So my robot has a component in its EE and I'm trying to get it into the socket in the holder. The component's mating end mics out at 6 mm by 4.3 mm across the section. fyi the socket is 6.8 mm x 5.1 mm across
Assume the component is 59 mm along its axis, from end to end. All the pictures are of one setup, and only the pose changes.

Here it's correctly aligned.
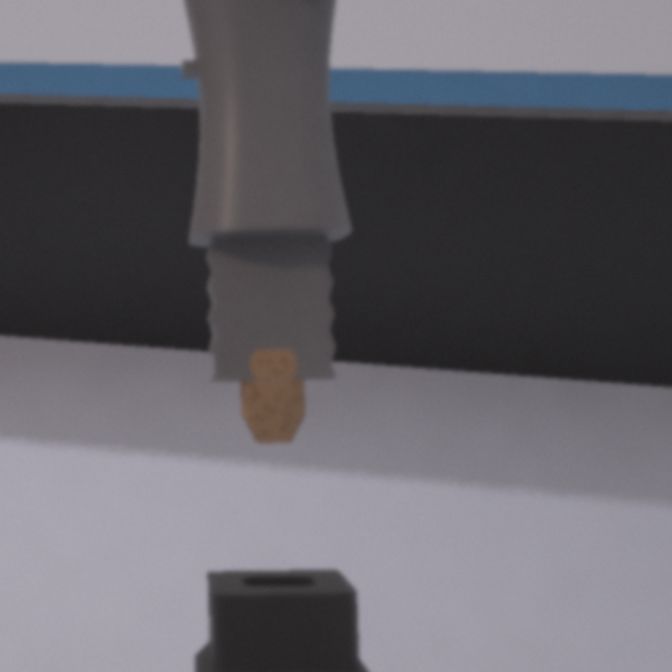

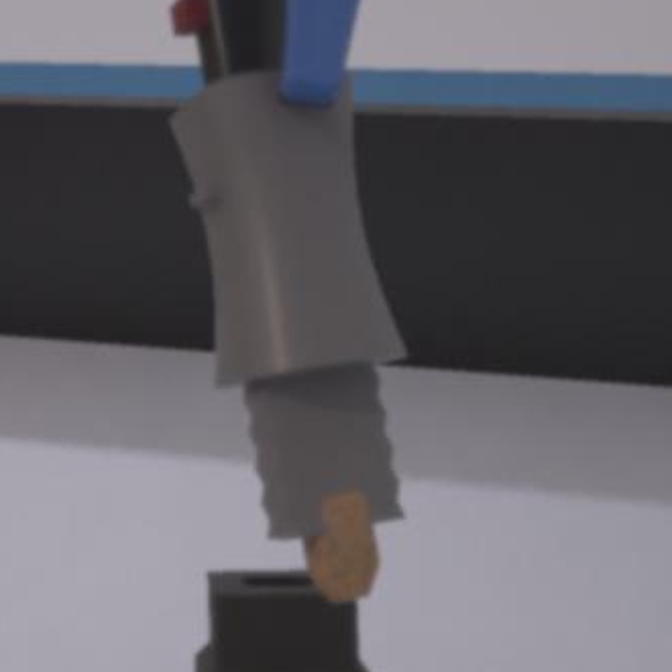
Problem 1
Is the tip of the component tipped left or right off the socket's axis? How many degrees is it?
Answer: right, 8.2 degrees
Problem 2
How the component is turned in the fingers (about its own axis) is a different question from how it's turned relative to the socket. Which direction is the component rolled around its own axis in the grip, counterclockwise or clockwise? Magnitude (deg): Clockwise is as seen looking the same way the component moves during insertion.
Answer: counterclockwise, 21.2 degrees
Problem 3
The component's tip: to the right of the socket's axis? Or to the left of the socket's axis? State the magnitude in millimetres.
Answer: right, 6.3 mm
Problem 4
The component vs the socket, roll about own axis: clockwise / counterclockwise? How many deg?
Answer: counterclockwise, 21.0 degrees
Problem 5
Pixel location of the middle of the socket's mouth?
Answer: (278, 581)
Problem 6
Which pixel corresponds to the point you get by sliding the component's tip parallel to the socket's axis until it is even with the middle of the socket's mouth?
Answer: (349, 603)
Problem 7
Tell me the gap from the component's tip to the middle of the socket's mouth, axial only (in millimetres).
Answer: 0.4 mm

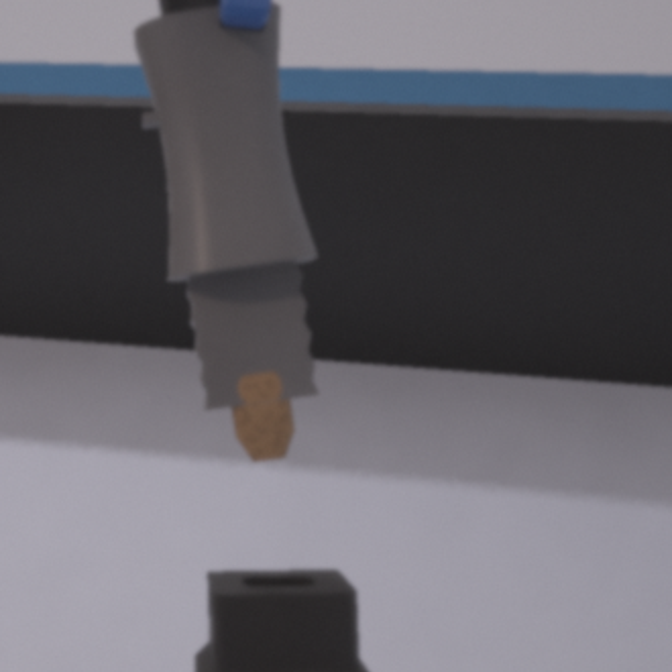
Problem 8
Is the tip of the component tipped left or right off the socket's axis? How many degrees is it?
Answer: right, 6.5 degrees
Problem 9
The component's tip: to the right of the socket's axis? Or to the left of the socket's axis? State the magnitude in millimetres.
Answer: left, 0.6 mm
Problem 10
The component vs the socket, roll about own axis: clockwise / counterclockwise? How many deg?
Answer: 0.0 degrees
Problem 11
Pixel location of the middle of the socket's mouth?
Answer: (278, 581)
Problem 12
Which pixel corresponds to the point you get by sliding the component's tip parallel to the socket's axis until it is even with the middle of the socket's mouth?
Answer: (272, 565)
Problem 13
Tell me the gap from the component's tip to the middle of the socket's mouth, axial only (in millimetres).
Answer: 11.0 mm

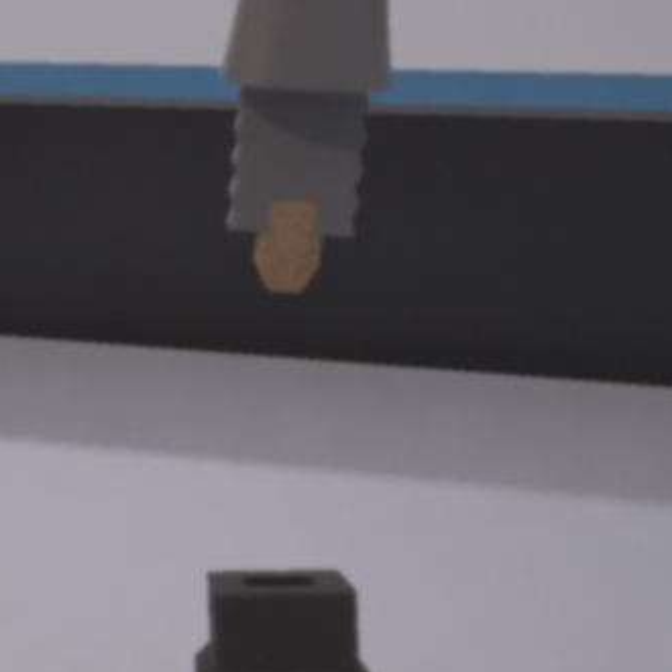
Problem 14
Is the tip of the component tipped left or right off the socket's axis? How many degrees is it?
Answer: left, 6.9 degrees
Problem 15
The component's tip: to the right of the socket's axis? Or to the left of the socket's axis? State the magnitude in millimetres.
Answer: right, 1.4 mm
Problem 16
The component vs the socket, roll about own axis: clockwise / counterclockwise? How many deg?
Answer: clockwise, 1.1 degrees
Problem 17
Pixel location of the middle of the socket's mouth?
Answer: (278, 581)
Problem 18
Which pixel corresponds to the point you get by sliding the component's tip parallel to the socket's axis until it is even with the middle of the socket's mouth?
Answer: (293, 581)
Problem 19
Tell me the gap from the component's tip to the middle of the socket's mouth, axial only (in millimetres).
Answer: 28.1 mm

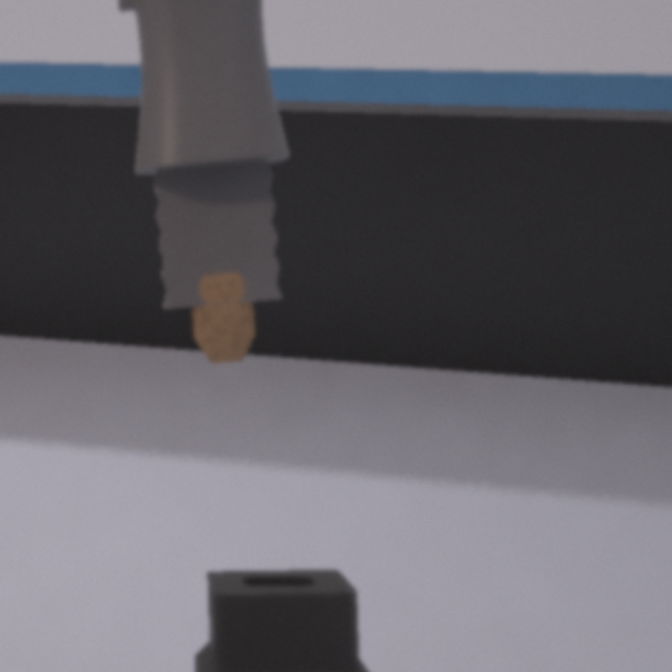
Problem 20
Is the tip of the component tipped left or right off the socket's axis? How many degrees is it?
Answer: right, 2.8 degrees
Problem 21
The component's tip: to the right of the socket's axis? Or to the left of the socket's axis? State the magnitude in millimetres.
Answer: left, 4.4 mm
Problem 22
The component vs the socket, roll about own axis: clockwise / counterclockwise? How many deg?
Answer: counterclockwise, 0.1 degrees
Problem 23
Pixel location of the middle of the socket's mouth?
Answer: (278, 581)
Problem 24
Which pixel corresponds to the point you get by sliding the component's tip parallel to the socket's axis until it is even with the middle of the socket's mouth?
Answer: (232, 571)
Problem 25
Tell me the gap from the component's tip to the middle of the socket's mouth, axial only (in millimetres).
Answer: 21.2 mm

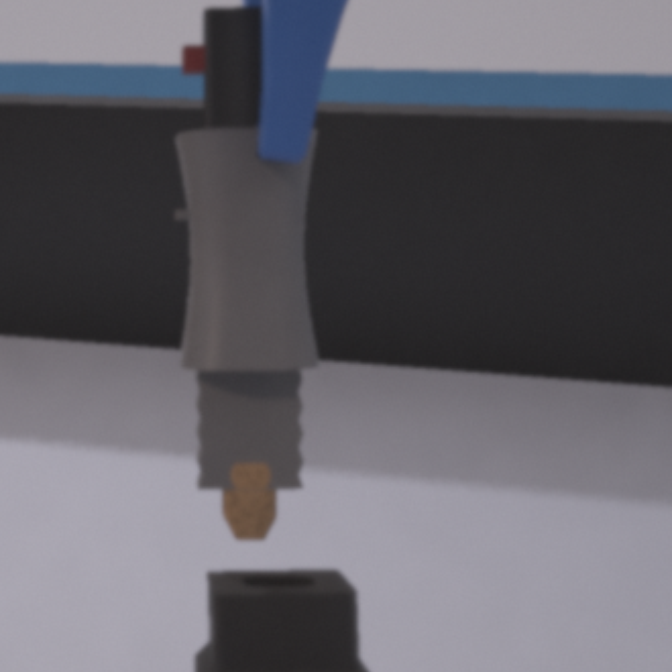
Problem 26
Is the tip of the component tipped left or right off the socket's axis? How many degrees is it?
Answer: left, 1.0 degrees
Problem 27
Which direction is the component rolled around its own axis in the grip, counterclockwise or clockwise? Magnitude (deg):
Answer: 0.0 degrees
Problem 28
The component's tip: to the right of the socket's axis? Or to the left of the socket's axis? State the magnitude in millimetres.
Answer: left, 2.8 mm
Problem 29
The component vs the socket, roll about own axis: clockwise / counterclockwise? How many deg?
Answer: counterclockwise, 0.2 degrees
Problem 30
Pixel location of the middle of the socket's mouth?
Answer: (278, 581)
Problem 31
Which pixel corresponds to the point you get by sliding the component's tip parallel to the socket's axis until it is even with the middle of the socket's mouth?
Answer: (250, 547)
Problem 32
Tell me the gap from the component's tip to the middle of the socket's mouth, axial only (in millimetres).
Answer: 1.1 mm

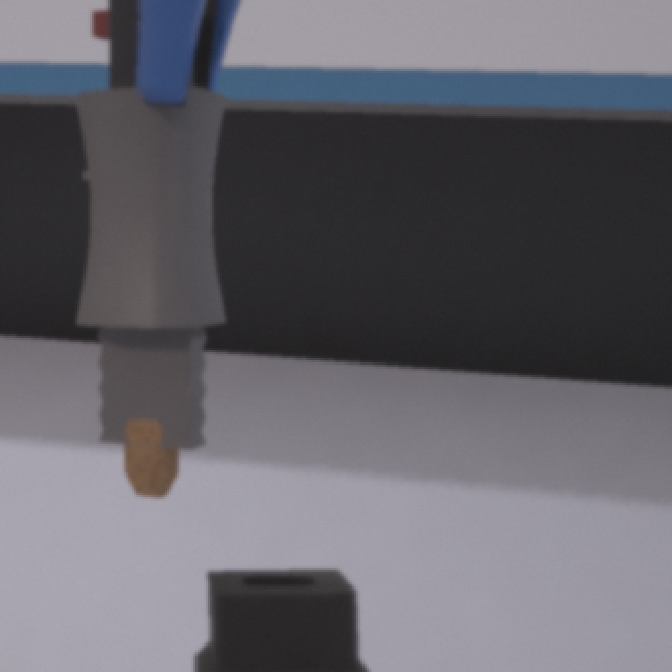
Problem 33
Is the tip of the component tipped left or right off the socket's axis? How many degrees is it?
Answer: left, 1.7 degrees
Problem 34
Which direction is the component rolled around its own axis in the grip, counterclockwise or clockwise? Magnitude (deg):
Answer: clockwise, 16.0 degrees
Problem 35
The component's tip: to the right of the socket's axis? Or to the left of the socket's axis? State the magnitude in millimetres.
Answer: left, 12.9 mm
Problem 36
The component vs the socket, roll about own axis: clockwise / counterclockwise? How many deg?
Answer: clockwise, 25.1 degrees
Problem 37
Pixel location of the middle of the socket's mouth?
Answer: (278, 581)
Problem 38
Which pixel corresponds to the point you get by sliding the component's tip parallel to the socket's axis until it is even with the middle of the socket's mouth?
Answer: (153, 547)
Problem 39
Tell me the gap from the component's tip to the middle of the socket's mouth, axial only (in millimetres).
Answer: 6.0 mm

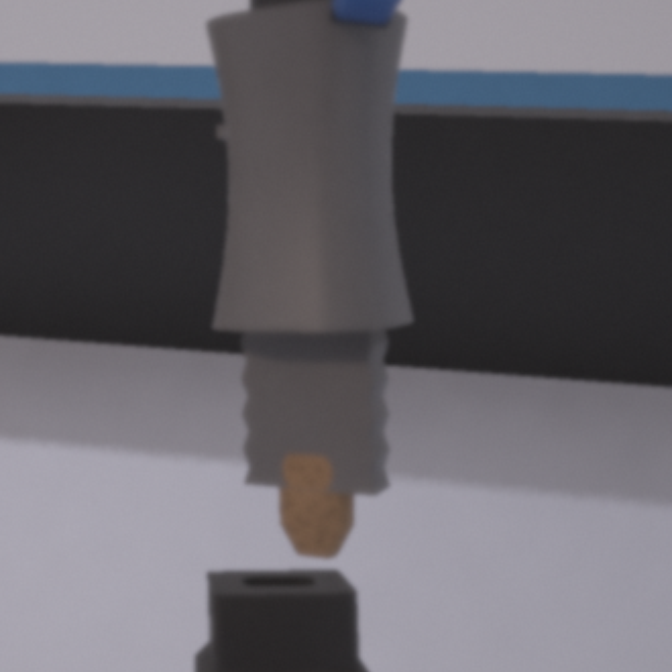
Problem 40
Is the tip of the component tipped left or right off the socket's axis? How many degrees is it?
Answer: left, 0.6 degrees
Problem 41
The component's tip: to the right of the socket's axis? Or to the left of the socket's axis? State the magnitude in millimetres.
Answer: right, 3.6 mm
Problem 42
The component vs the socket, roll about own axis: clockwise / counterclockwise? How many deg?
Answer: clockwise, 28.7 degrees
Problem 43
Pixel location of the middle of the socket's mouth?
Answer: (278, 581)
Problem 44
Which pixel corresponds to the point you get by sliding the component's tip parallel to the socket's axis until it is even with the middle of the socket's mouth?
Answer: (319, 605)
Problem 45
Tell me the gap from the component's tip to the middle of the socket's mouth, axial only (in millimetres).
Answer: 4.4 mm
